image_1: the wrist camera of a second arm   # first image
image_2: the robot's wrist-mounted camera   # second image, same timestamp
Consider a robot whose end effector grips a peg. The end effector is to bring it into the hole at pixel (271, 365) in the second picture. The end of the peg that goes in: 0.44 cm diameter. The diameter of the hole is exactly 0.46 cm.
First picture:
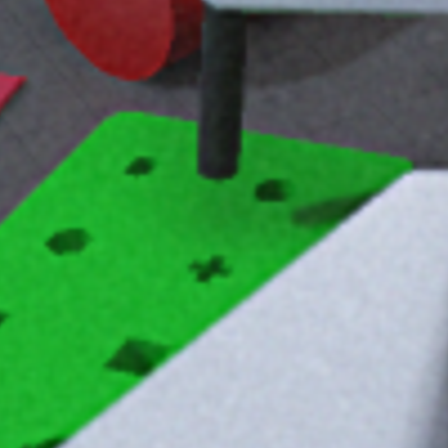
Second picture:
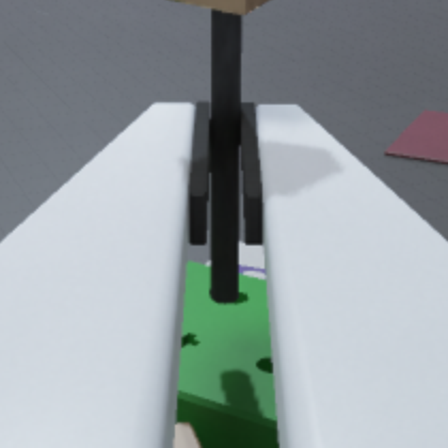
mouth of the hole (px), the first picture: (275, 190)
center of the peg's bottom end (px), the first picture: (218, 169)
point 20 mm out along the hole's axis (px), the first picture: (260, 22)
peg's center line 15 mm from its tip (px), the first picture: (224, 36)
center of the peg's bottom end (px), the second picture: (224, 295)
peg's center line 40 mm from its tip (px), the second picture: (226, 43)
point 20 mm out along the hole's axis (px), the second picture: (271, 230)
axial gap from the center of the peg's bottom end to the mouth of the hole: 7.7 mm
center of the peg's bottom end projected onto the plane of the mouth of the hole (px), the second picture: (224, 345)
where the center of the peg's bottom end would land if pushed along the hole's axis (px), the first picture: (224, 233)
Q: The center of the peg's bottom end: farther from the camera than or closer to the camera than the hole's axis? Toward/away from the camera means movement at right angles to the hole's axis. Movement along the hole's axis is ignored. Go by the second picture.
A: farther
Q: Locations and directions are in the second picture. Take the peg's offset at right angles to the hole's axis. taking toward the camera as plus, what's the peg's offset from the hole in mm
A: -5.3 mm
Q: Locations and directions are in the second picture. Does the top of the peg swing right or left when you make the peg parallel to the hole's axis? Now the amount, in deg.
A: left, 1 degree
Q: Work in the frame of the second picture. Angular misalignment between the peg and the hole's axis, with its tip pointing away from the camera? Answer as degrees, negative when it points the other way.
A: 7
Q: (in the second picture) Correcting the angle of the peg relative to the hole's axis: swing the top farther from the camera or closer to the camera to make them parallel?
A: farther
